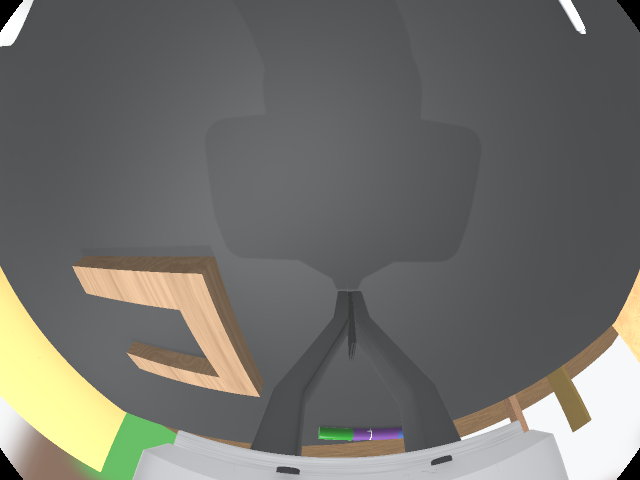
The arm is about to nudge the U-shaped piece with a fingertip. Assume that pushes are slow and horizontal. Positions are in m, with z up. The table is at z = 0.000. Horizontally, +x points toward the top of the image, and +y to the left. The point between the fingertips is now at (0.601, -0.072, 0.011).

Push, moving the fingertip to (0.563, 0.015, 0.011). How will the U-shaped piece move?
It slides along with almost no turn.

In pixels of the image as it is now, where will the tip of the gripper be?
(203, 335)
